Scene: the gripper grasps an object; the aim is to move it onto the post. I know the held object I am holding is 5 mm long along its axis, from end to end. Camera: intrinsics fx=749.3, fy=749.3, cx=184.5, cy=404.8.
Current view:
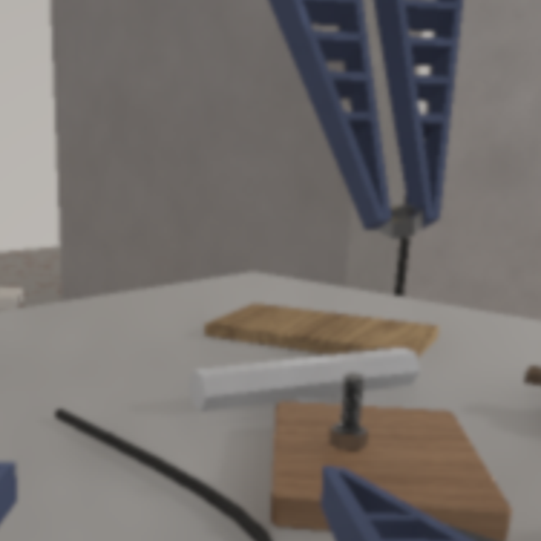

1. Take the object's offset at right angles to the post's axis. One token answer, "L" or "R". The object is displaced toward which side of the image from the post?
R
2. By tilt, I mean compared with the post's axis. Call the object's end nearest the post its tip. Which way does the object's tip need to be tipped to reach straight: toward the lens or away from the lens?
Toward the lens, by 19.9°.
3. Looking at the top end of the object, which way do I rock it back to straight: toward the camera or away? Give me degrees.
Away from the camera, 19.9°
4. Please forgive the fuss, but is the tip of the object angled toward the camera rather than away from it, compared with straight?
No
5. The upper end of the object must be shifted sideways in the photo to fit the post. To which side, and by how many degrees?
Right, 7.3°
